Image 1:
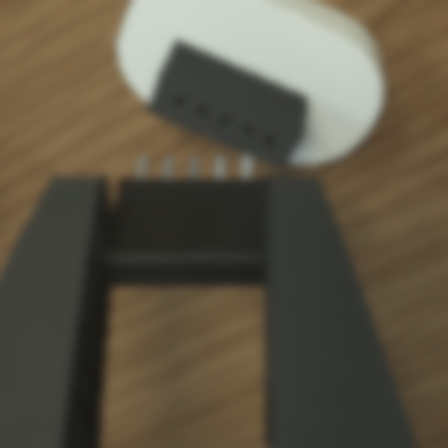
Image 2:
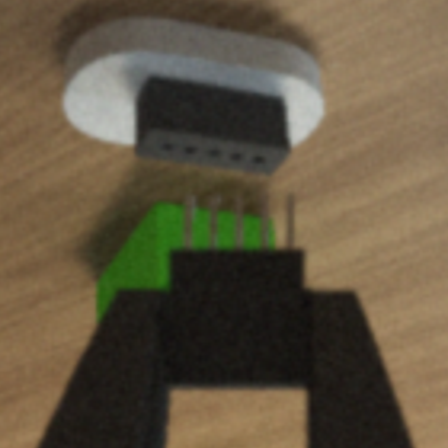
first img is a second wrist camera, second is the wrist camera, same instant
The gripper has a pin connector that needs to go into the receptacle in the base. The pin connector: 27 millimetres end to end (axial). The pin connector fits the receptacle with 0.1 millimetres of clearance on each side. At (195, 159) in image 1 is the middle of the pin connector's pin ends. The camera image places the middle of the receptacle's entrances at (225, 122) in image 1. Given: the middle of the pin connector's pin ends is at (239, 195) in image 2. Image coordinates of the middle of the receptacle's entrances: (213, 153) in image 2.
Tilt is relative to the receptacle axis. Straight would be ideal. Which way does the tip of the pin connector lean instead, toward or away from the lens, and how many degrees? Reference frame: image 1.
Away from the lens, 8°
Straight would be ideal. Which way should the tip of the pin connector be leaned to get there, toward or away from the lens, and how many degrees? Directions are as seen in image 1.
Toward the lens, 8°
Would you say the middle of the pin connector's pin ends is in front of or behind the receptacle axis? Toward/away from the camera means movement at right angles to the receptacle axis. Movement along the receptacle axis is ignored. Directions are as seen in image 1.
behind
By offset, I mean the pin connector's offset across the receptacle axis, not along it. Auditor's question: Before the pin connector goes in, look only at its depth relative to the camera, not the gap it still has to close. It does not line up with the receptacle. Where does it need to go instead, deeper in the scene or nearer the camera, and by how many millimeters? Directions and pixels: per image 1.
Nearer the camera, 2 mm
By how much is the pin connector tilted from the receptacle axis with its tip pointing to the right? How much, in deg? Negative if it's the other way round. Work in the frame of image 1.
-4
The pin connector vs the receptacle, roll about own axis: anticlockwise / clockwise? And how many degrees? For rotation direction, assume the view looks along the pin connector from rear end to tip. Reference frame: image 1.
anticlockwise, 25°
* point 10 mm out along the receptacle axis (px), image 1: (217, 165)
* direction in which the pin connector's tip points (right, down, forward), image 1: [0.00, -0.48, 0.88]
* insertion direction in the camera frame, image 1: [0.09, -0.58, 0.81]
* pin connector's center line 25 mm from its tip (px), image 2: (236, 373)
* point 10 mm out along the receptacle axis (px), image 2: (217, 215)
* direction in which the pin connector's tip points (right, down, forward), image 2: [0.00, -0.95, 0.30]
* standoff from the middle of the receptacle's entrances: 8 mm
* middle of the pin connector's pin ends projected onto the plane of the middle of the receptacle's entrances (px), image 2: (236, 148)
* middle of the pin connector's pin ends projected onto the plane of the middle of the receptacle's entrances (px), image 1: (202, 126)
